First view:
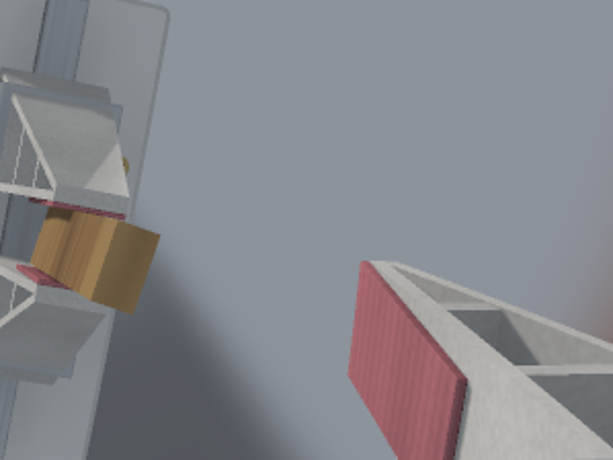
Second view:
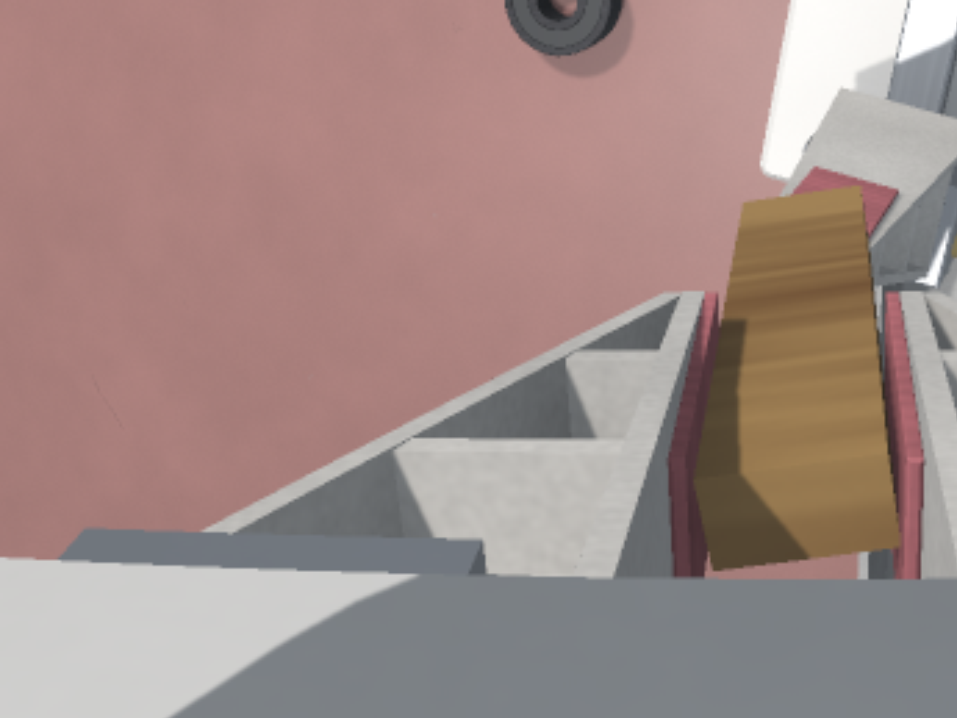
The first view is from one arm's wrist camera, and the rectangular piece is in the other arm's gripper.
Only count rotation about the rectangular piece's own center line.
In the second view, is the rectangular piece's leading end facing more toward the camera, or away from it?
Away

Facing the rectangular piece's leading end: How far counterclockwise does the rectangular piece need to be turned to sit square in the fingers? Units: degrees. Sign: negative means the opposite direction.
8
